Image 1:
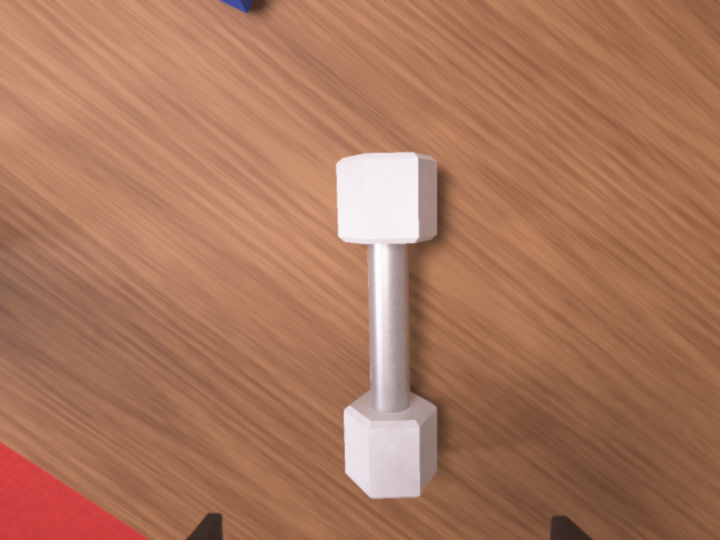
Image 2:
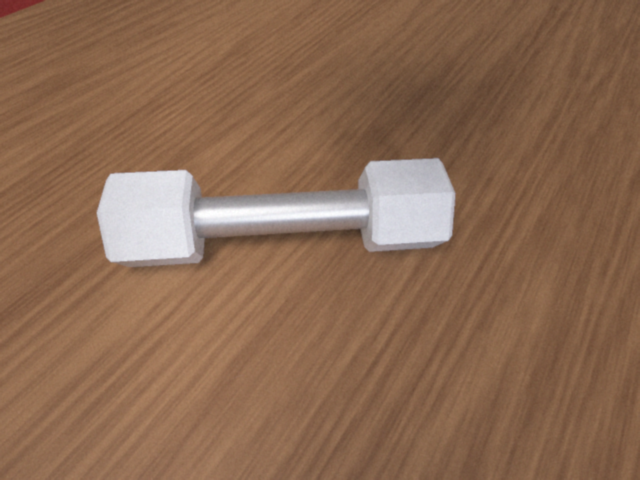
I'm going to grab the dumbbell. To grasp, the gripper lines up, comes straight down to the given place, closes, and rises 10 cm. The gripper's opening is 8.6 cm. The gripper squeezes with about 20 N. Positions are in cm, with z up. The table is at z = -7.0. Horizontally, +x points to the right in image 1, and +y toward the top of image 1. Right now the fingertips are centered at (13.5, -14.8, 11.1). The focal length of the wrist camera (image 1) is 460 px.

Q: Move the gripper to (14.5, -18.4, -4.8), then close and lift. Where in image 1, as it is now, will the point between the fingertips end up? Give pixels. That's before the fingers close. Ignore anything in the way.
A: (385, 404)

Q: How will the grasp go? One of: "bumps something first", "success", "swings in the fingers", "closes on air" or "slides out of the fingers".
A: swings in the fingers

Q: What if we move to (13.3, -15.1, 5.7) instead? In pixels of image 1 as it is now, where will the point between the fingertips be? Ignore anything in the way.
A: (373, 439)

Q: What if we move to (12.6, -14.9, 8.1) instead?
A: (354, 471)

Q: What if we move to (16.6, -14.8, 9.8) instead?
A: (490, 500)
